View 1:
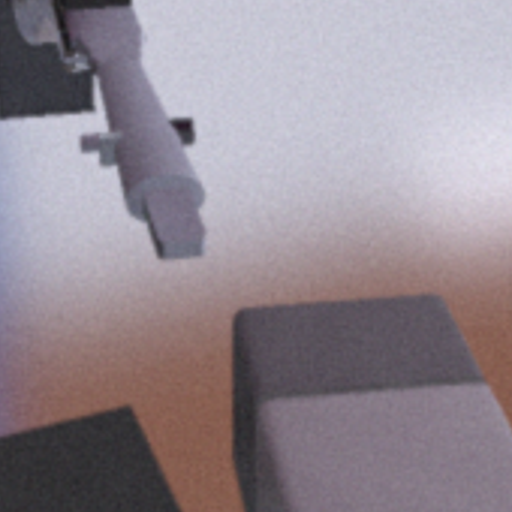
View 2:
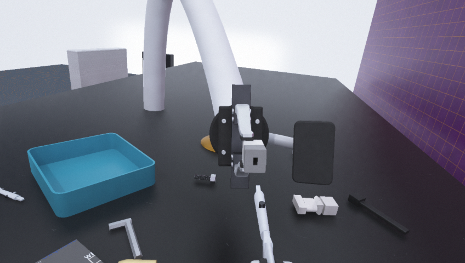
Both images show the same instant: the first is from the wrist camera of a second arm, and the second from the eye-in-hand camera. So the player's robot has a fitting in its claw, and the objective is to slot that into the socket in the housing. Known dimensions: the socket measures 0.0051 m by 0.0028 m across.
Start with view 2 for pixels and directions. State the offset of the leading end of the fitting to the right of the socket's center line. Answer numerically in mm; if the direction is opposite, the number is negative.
-3.1
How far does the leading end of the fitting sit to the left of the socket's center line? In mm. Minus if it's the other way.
+3.1
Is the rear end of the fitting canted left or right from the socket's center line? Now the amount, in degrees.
3° left
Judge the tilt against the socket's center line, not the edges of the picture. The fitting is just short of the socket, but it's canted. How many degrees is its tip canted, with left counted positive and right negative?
-3°
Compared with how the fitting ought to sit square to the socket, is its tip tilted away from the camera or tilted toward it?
Toward it
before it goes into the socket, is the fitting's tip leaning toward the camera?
yes
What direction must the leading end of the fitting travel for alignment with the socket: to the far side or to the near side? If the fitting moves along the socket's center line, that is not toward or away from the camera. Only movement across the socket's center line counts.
near side
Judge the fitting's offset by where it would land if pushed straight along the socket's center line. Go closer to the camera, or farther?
Closer.
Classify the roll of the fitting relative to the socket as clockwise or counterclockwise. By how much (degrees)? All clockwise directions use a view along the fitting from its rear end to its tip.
0°
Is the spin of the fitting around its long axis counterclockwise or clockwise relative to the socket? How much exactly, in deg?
0°
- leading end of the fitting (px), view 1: x=183, y=249
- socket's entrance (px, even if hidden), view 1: x=336, y=376
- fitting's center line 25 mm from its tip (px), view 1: x=140, y=129
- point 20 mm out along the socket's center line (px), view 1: x=287, y=238
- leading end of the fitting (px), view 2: x=257, y=188
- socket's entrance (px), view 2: x=255, y=161
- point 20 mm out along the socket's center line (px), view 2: x=259, y=172
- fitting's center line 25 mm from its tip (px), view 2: x=261, y=213
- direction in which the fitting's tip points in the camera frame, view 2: [0.01, -0.28, 0.96]
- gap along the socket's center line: 19.9 mm
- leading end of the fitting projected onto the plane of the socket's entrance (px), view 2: x=254, y=175
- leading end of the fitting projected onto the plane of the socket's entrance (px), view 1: x=214, y=391
